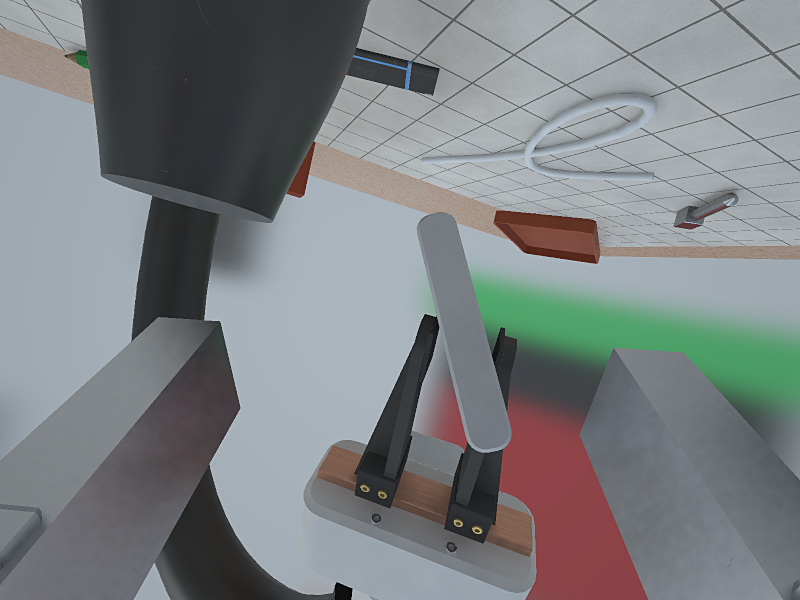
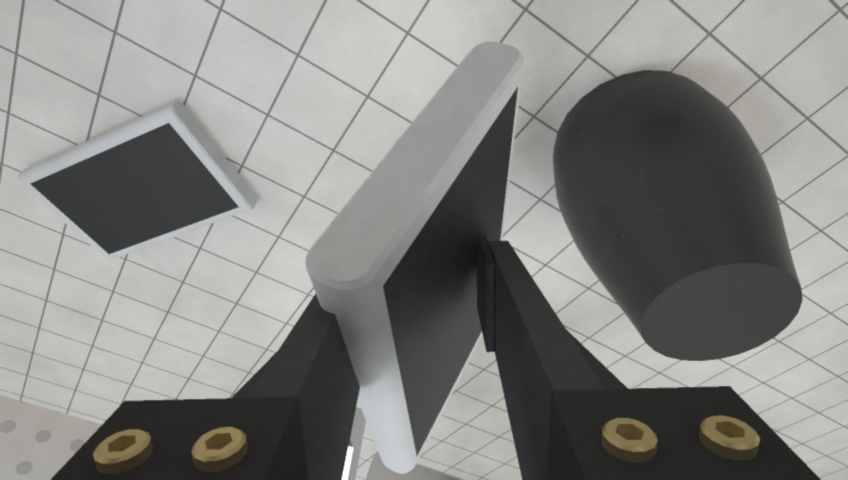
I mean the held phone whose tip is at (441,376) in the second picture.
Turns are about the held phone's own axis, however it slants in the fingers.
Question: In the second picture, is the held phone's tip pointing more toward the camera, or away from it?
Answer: Away
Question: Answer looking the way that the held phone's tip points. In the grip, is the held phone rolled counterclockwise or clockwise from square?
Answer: Clockwise
